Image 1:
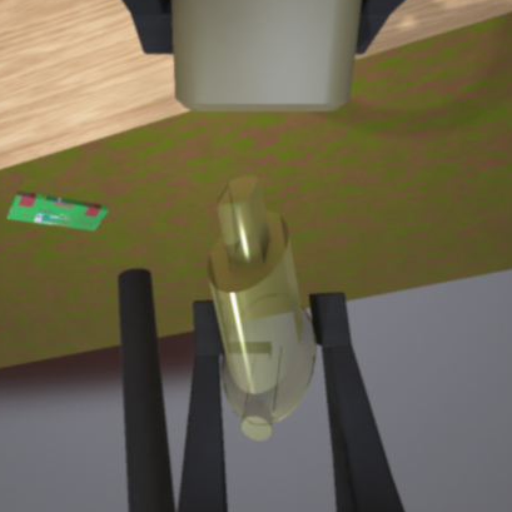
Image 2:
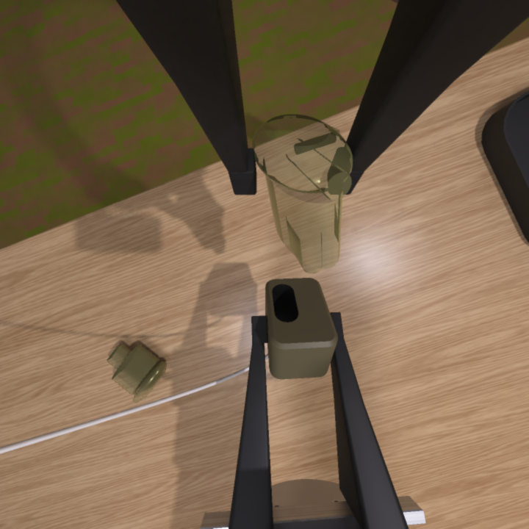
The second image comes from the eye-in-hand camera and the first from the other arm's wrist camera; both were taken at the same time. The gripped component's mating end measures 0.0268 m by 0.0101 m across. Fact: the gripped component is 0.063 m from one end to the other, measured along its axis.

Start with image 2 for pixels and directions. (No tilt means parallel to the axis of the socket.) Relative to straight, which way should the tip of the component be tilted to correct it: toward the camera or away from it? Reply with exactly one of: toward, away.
toward
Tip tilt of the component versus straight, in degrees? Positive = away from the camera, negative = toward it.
+9°
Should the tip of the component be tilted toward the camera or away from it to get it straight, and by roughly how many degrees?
Toward the camera, 9°
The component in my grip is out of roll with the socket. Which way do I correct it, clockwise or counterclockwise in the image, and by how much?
Clockwise, by 13°.
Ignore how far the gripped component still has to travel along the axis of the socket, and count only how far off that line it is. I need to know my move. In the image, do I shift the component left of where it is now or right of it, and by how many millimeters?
Left of it, 9 mm
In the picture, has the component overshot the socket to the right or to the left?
It has overshot to the right.
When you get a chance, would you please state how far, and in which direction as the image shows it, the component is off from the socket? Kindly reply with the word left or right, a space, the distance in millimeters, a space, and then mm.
right 9 mm
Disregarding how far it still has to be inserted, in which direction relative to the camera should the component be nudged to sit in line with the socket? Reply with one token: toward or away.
toward
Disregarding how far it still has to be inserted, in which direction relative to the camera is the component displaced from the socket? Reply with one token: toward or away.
away
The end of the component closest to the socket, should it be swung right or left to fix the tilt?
It should be swung left.
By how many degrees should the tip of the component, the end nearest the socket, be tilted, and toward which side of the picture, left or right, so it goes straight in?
9° to the left
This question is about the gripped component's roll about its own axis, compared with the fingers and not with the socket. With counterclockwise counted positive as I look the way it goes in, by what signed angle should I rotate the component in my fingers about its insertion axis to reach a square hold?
-18°
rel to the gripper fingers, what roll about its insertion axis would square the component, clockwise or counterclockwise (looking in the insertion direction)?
clockwise
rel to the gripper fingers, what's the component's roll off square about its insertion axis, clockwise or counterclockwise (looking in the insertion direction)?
counterclockwise
